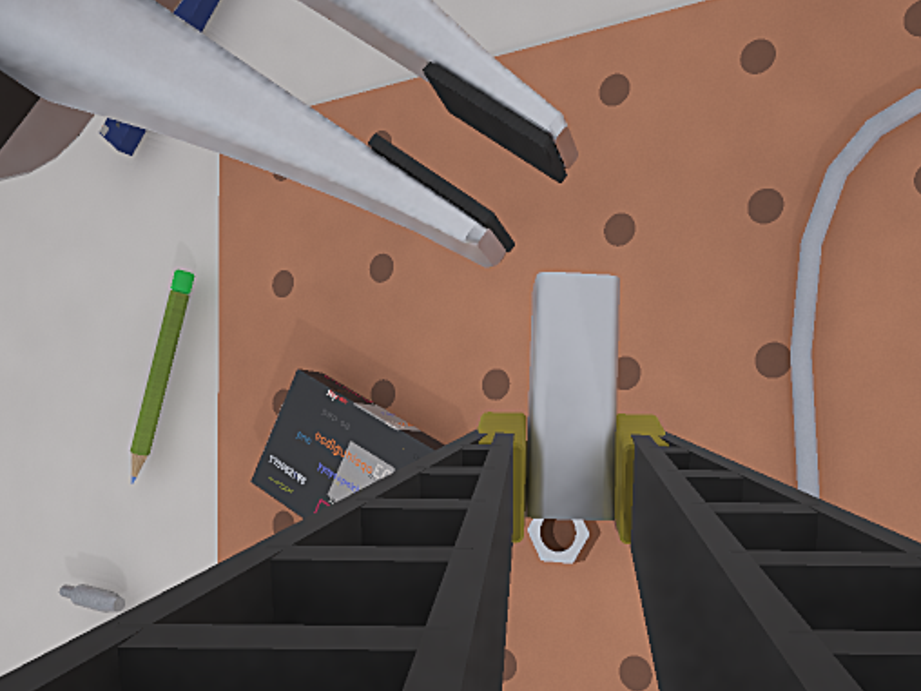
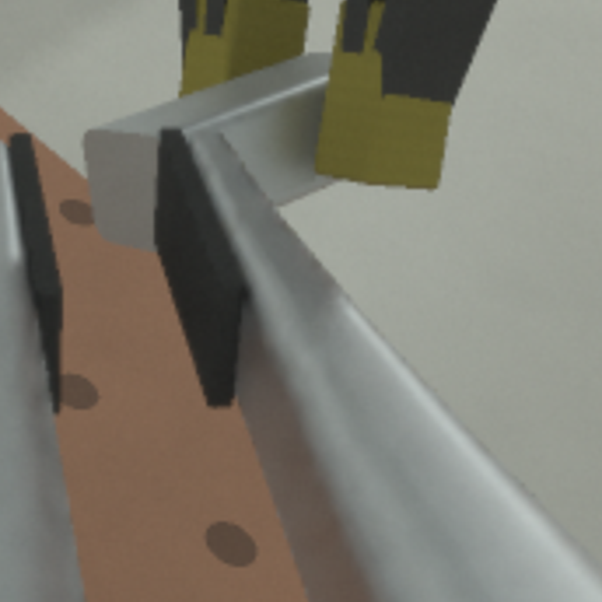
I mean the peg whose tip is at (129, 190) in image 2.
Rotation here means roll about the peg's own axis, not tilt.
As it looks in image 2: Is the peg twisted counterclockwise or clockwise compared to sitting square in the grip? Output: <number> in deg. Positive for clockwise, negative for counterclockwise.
-5
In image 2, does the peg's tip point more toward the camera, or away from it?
Toward
